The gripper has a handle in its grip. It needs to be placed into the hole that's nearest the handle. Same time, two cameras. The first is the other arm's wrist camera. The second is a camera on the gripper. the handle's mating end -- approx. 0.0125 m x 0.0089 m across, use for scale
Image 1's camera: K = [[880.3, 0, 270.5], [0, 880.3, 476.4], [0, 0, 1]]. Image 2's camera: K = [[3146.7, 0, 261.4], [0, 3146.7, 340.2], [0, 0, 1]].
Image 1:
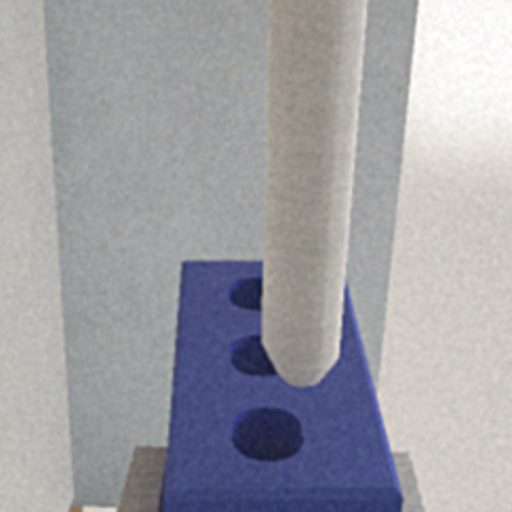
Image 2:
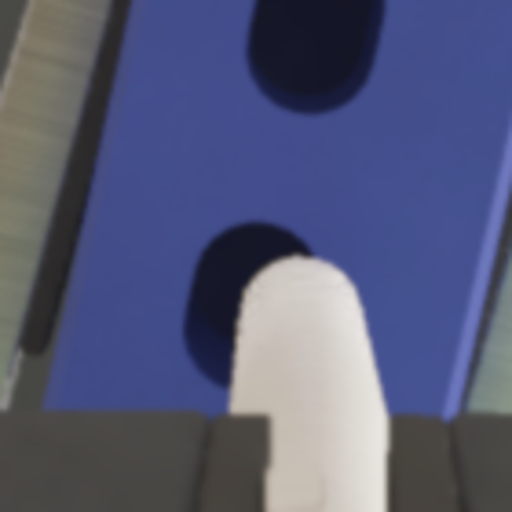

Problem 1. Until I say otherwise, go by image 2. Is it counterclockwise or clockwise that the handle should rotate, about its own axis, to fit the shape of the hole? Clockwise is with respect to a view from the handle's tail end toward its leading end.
clockwise
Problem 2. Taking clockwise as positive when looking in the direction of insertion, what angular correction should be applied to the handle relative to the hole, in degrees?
20.8°
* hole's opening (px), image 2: [252, 307]
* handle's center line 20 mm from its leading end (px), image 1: [305, 234]
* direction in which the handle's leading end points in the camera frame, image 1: [-0.02, 0.79, 0.61]
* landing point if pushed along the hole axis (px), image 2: [302, 319]
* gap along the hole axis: 10 mm
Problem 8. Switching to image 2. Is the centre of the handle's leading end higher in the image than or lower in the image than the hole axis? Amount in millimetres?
1 mm lower
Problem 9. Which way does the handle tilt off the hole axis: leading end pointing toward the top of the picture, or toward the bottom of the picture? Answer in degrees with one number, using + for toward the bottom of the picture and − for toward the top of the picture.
0.0
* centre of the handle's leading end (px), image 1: [298, 372]
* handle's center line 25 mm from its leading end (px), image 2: [306, 377]
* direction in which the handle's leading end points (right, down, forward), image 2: [0.01, -0.12, 0.99]
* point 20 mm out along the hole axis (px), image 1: [270, 309]
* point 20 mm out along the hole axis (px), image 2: [249, 336]
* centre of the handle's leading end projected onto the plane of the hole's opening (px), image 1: [295, 433]
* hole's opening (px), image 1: [267, 433]
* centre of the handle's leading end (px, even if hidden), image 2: [303, 334]
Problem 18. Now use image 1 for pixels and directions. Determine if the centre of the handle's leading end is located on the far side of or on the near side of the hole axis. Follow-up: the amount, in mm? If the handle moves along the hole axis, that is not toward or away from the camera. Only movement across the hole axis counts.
0 mm
